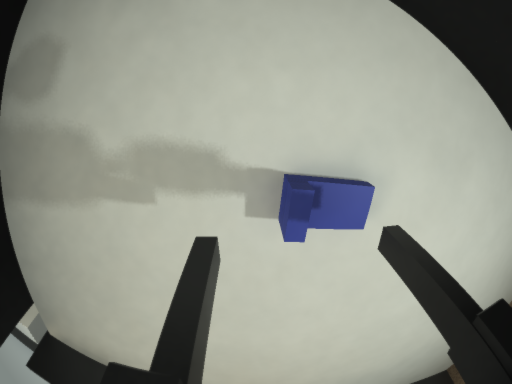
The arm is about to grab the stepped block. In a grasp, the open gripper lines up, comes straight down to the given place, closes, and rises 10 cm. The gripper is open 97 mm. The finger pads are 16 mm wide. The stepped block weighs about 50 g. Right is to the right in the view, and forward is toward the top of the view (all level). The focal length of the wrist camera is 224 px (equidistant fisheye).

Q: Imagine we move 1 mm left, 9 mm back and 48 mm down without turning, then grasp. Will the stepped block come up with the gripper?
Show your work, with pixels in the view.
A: Open fingertips: [226, 221] and [348, 216]
Their height above the table: 18 mm
Way in: clear.
The fingers overlap it by 18 mm from their tips.
Width at the pads: 16 mm
Once gripped, the pads press on it head-on.
Weight: about 50 g
Center of mass: [320, 205], 26 mm horizontally from the middle of where it's gripped
The pads can hold that.
Answer: Yes

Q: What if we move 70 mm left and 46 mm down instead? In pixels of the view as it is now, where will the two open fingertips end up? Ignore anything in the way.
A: [140, 211] and [262, 209]

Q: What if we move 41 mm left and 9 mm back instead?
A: [154, 257] and [316, 255]
